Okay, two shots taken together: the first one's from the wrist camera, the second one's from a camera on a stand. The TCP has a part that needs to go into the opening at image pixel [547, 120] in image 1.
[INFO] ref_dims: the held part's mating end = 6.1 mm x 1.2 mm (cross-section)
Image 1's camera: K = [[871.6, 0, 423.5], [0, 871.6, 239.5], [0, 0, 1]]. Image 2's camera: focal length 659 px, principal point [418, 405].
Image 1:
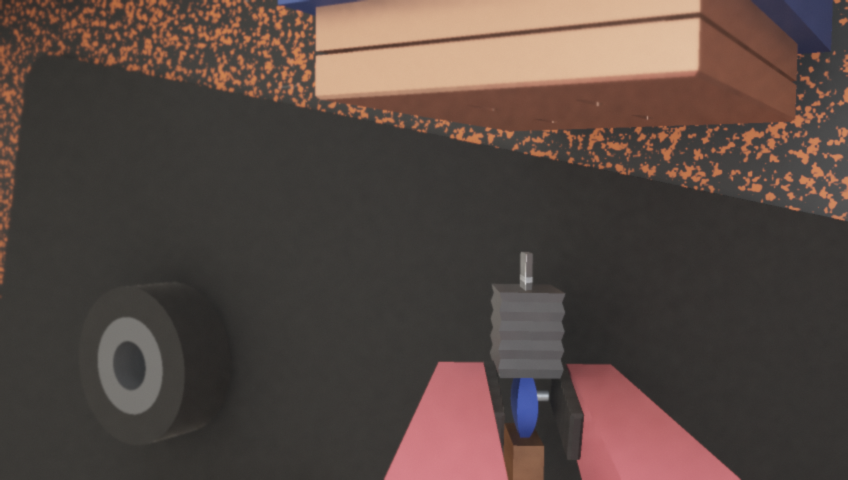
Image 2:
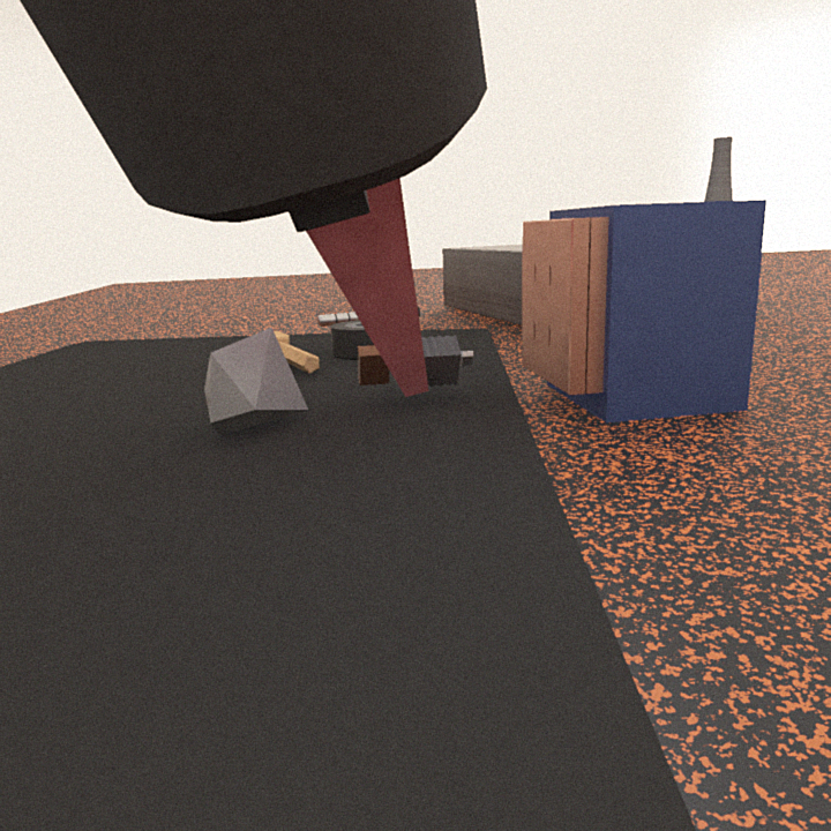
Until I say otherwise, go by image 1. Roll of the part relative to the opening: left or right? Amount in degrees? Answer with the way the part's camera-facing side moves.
right, 33 degrees
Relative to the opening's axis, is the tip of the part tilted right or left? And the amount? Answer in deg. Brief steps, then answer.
Tip at [527, 252]
30 mm back along its center line: [522, 456]
If it were straight, that would be at [523, 455]
The difference has a component of 0.5 px left
At about 6.84 px/mm, that's 0.5 / 6.84 = 0.1 mm
Its tail end leans asin(0.1 / 30) = 0° that way
Answer: 0 degrees
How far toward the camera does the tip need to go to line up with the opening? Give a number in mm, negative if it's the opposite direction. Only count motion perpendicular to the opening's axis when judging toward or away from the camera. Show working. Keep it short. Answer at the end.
Image 1: tip at [527, 252], opening at [547, 120]
Image 2: tip at [472, 359], opening at [534, 330]
Let g be the gap along the axis, d the offset away from image 1's camera, and s the offset to the right in image 1
s ≈ -2.4 mm
In image 1 it looks 19.1 mm out along the axis: 1.0 g + 0.09 d = 19.1
In image 2 it looks 7.8 mm across the axis (down is positive): 0.83 d + 0.56 s = 7.8
Solving: g = 18.1 mm, d = 11.0 mm
Answer: +11.0
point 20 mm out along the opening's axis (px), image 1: [543, 271]
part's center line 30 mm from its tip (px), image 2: [378, 365]
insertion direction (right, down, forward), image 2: [0.99, -0.08, 0.15]
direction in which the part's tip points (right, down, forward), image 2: [0.99, -0.07, 0.15]
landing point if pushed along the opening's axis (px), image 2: [527, 355]
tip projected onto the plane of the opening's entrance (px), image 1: [529, 127]
